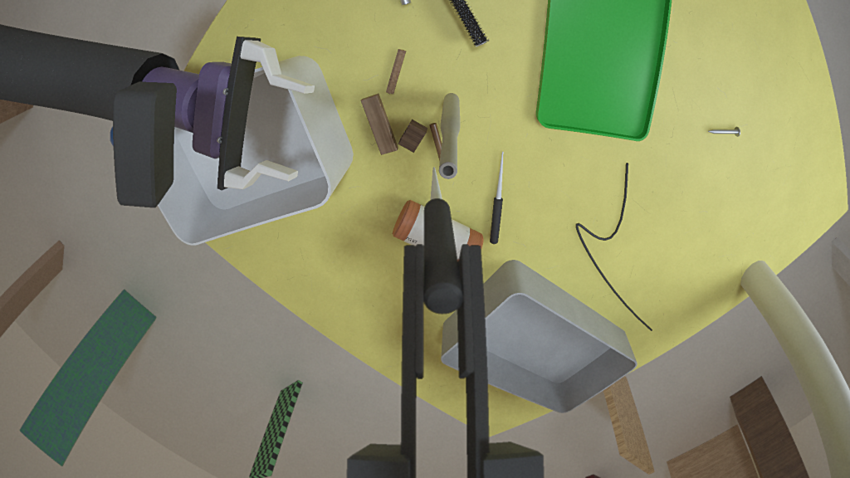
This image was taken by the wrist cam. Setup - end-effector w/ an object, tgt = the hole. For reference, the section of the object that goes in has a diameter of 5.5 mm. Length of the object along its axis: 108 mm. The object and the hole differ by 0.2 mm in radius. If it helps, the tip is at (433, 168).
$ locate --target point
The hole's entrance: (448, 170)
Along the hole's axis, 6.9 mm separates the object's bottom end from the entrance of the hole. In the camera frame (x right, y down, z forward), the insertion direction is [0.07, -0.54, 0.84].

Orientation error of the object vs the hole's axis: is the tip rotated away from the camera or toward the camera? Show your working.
If it were straight, the object would be seen about 22° from end-on
It's seen about 17° from end-on
Its back end leans 22 - 17 = 5° toward the camera, so its tip points away from the camera
Answer: away
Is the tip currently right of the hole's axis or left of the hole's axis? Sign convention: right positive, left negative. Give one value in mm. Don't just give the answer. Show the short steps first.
Tip at (433, 168), hole at (448, 170)
Gap along the axis ≈ 6.9 mm
Pushed straight in, it lands at (434, 163)
Its miss has a component of 14.2 px left
Scale that way ≈ 1.93 px/mm
Offset = 14.2 / 1.93 = 7.4 mm
Answer: -7.4
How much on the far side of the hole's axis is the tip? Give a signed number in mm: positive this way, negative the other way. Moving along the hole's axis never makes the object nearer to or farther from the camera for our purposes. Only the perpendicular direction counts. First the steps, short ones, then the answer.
Tip at (433, 168), hole at (448, 170)
Gap along the axis ≈ 6.9 mm
Pushed straight in, it lands at (434, 163)
Its miss has a component of 6.4 px toward the camera
Scale that way ≈ 1.78 px/mm
Offset = 6.4 / 1.78 = 3.6 mm
Answer: -3.6
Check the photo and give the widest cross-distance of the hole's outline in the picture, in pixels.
11 px
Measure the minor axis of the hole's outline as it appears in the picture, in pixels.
10 px
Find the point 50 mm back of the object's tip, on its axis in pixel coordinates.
(436, 207)
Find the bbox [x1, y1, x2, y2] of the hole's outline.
[442, 165, 453, 176]
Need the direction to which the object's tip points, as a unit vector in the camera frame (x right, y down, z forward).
[0.00, -0.47, 0.88]
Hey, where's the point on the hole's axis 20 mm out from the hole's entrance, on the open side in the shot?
(447, 187)
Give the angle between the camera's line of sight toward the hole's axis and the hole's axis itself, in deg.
23 degrees
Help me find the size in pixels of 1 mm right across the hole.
1.9
